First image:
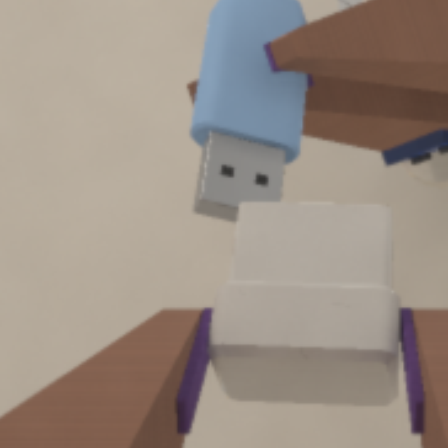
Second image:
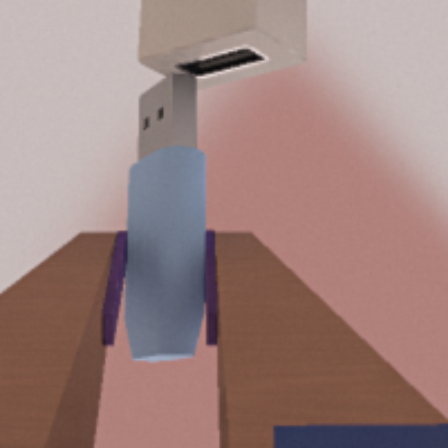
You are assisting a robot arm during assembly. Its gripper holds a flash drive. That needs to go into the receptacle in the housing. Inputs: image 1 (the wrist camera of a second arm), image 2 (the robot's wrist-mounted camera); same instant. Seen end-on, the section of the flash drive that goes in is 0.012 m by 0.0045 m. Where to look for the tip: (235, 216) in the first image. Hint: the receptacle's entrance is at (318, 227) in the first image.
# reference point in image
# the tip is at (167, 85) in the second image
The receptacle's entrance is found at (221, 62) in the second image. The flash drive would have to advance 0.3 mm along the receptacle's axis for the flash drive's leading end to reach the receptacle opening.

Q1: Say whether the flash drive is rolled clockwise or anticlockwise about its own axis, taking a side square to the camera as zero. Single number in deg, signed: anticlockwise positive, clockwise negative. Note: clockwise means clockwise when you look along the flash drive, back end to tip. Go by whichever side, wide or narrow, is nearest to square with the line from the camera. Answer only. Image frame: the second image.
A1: -25
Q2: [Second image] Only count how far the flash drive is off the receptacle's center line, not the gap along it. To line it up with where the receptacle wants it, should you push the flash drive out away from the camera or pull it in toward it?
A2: Pull in
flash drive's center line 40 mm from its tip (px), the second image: (162, 350)
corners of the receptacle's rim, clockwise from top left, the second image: (177, 65), (246, 46), (266, 59), (198, 77)
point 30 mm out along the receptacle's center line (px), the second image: (215, 264)
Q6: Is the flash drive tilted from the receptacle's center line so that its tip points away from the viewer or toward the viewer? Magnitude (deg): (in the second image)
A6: toward, 2°
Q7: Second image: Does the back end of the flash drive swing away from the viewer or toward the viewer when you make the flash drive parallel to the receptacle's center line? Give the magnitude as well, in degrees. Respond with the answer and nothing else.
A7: toward, 2°
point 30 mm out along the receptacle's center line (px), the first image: (332, 69)
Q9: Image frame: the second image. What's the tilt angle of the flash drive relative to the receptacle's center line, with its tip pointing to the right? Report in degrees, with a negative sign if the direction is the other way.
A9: -2
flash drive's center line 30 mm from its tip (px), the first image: (257, 52)
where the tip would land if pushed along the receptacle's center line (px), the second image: (167, 84)
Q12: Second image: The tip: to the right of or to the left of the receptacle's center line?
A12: left
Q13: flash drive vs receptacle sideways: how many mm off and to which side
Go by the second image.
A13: 8.0 mm, left
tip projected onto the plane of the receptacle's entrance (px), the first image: (235, 217)
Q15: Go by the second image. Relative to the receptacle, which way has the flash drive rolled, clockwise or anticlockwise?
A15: anticlockwise
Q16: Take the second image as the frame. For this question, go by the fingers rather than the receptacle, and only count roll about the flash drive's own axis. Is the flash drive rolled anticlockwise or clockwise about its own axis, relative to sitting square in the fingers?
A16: clockwise
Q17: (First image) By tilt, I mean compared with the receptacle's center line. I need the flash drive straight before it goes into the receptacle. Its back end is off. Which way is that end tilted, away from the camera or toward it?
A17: Toward the camera.
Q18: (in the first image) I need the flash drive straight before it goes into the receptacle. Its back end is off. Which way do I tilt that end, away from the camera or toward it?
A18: Away from the camera.
